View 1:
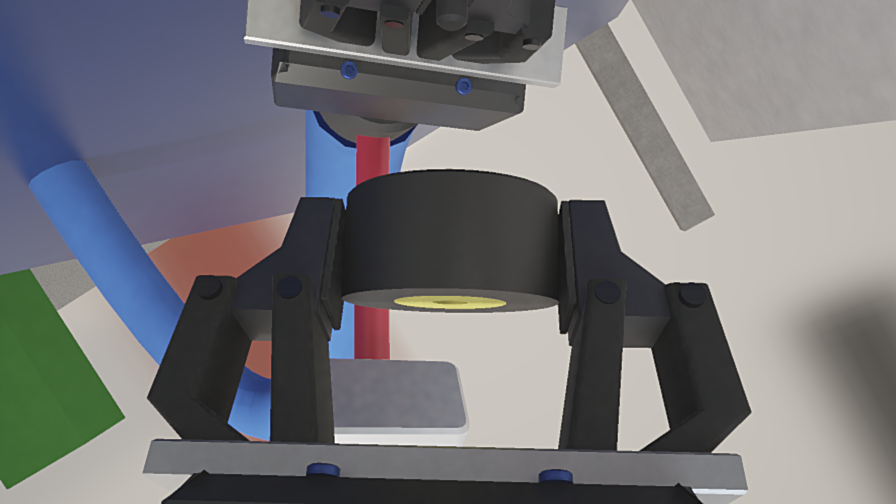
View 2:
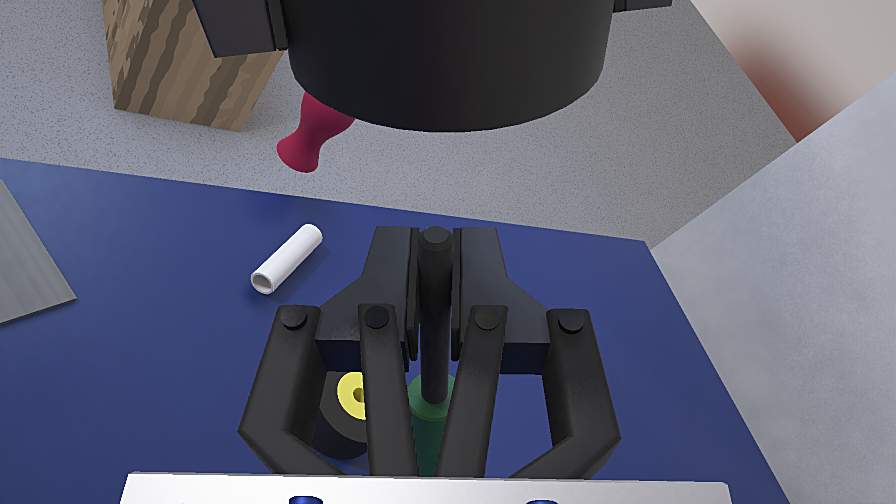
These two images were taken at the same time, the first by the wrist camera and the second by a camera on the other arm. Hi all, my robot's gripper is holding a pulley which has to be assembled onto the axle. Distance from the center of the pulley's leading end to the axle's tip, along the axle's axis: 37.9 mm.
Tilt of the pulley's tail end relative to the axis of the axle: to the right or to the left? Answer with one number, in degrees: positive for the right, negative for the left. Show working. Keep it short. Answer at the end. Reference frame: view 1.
Leading end at (452, 200)
20 mm back along its center line: (450, 293)
If it were straight, that would be at (450, 294)
The difference has a component of 0.0 px to the right
At about 4.8 px/mm, that's 0.0 / 4.8 = 0.0 mm
Its tail end leans asin(0.0 / 20) = 0° that way
Answer: 0
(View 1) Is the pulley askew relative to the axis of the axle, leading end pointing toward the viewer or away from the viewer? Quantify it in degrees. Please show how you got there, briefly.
If it were straight, the pulley would be seen about 79° from end-on
It's seen about 75° from end-on
Its tail end leans 79 - 75 = 4° toward the viewer, so its leading end points away from the viewer
Answer: 4 degrees away
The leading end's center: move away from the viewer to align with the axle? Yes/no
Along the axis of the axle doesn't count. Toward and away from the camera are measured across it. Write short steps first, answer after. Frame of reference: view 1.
View 1: leading end at (452, 200), axle at (451, 25)
View 2: leading end at (446, 54), axle at (436, 234)
Let g be the gap along the axis, d the offset away from view 1's camera, and s the offset to the right in view 1
s ≈ 0.9 mm
In view 1 it looks 34.9 mm out along the axis: 0.9 g + 0.44 d = 34.9
In view 2 it looks 25.9 mm out along the axis: 0.71 g - 0.68 d + 0.16 s = 25.9
Solving: g = 37.9 mm, d = 1.7 mm
Answer: No
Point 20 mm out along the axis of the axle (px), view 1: (449, 115)
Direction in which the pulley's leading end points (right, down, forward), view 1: [0.02, -0.98, 0.18]
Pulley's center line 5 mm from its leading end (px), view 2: (446, 20)
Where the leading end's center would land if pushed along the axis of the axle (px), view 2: (443, 240)
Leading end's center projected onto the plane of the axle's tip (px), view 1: (455, 30)
